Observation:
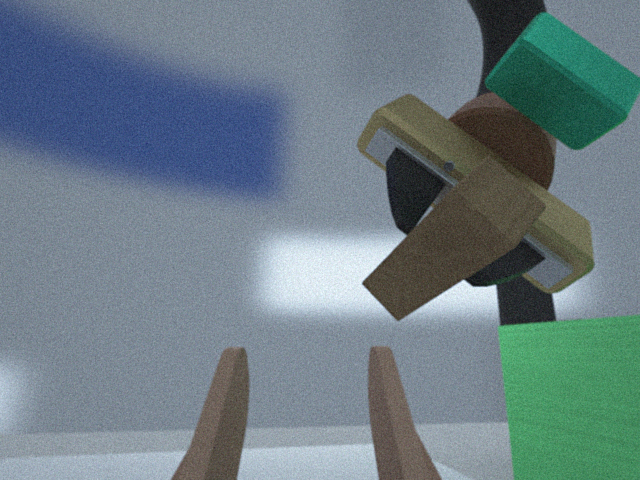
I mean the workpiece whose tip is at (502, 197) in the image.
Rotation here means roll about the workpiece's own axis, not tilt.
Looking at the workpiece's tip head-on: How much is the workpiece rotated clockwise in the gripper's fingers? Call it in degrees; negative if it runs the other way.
7
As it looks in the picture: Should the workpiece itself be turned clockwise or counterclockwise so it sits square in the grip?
Counterclockwise
